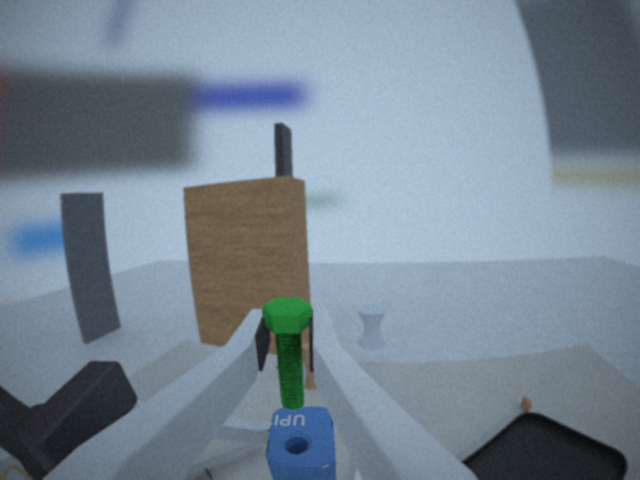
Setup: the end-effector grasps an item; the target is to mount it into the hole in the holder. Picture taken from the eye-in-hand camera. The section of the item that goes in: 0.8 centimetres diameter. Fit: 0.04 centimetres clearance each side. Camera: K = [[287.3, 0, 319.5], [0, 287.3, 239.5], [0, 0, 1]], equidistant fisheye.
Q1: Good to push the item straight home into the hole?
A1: No. Swing the item's tail end 2 degrees to the left, pivoting on its tip. Shift the item 1.1 mm to the left and 4.9 mm nearer to the camera. Then guide it straight in.
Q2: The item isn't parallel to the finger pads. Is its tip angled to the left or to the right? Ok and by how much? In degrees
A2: 0 degrees
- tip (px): (293, 403)
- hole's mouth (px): (296, 443)
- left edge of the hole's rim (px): (283, 444)
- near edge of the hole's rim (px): (297, 451)
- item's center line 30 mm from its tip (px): (287, 326)
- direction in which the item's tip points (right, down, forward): [0.01, 0.99, 0.16]
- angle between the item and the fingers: 90 degrees
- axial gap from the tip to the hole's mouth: 16.3 mm
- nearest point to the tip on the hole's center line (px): (291, 413)
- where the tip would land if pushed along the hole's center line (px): (297, 433)
